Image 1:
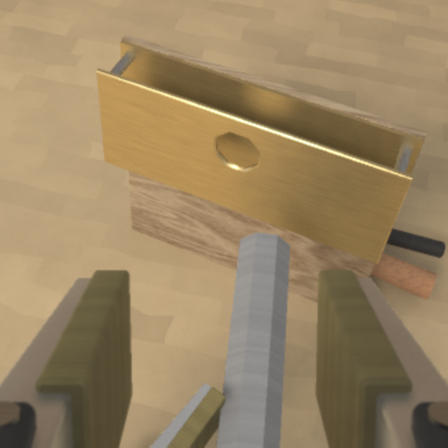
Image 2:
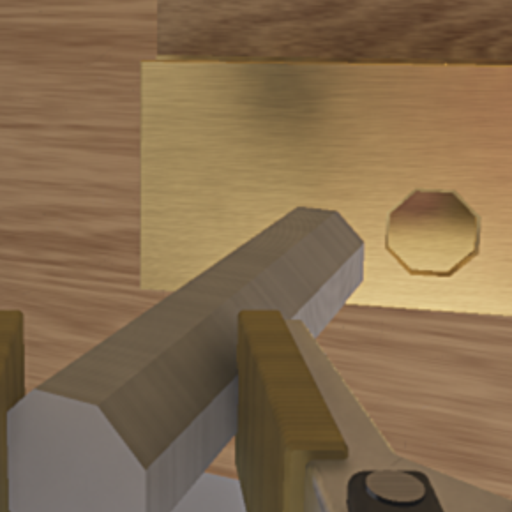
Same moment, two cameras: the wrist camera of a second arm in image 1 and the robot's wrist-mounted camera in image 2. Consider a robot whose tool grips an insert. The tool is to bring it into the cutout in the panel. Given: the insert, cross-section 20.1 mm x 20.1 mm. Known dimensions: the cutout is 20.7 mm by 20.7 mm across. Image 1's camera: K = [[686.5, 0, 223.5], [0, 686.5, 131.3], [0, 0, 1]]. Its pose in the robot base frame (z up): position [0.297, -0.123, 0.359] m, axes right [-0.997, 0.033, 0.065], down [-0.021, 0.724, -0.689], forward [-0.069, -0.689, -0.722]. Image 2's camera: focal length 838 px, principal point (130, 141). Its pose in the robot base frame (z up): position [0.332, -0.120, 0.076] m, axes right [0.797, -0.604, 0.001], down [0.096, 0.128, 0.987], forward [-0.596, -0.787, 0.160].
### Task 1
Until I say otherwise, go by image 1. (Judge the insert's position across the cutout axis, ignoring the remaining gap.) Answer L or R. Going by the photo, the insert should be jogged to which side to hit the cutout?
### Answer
L
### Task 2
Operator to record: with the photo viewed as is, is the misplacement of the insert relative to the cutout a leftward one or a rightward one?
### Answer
Rightward
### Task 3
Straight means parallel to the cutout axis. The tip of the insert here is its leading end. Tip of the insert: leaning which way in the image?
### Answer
Left
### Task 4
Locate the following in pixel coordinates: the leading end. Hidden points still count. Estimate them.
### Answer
(264, 248)
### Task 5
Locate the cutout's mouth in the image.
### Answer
(236, 152)
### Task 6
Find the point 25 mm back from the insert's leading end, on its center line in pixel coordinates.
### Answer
(259, 302)
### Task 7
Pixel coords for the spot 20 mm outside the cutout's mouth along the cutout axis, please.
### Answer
(219, 183)
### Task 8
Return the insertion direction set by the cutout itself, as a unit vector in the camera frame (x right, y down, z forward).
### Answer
[0.39, -0.65, 0.66]
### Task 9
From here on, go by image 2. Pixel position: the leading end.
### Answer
(315, 254)
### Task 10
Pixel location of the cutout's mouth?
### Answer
(432, 233)
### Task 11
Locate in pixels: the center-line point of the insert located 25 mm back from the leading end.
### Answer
(276, 290)
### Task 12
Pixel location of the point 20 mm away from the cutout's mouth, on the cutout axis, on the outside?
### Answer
(443, 256)
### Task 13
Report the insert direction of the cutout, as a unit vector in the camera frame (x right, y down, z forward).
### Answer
[0.22, -0.16, 0.96]
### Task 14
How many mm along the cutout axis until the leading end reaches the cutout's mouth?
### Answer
39.8 mm
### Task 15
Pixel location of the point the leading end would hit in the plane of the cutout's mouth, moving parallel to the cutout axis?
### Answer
(316, 210)
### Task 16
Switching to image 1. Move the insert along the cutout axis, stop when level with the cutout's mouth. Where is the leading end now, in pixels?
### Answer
(295, 179)
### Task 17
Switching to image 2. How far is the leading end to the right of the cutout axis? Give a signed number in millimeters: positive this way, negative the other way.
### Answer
-28.4
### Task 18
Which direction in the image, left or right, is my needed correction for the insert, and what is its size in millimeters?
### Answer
Right, 28.4 mm
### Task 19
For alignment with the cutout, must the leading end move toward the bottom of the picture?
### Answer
Yes
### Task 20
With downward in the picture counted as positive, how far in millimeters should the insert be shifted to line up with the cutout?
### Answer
+4.3 mm
